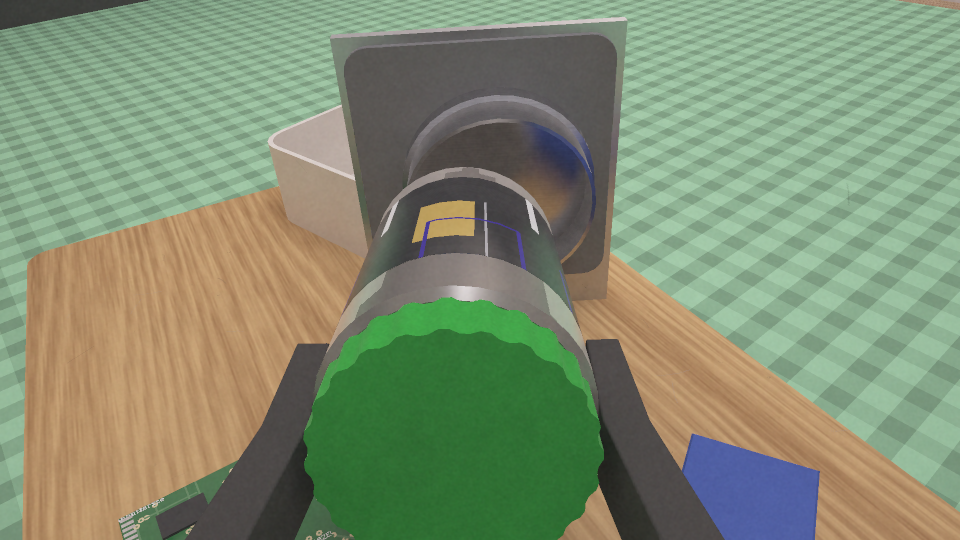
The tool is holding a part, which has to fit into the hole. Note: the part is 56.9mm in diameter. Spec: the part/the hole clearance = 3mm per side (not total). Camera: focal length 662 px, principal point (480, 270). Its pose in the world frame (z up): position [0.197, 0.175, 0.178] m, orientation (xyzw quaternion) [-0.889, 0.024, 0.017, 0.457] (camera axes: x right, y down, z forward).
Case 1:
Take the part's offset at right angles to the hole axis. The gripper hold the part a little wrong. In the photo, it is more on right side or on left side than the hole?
Left side
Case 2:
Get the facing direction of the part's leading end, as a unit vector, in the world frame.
[0.01, 0.98, -0.21]
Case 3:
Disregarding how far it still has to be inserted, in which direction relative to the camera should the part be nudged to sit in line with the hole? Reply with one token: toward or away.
toward
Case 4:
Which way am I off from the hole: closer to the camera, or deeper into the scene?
Deeper into the scene.
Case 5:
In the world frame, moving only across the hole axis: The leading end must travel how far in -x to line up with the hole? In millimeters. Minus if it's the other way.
-13
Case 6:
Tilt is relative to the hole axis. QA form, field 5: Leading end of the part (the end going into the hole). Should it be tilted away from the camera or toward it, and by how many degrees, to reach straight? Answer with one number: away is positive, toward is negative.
-12°
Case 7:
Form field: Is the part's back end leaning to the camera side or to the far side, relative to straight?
The back end leans 12° to the camera side.
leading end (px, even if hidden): (464, 252)
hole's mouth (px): (500, 208)
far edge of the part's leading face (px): (469, 324)
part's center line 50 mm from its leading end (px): (460, 325)
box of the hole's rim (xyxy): [409, 122, 591, 281]
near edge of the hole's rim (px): (497, 122)
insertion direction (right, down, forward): [-0.03, -0.58, 0.81]
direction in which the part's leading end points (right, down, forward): [0.00, -0.39, 0.92]
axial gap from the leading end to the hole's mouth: 21 mm
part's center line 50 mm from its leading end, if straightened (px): (466, 359)
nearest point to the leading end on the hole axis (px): (504, 241)
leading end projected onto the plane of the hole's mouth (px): (464, 218)
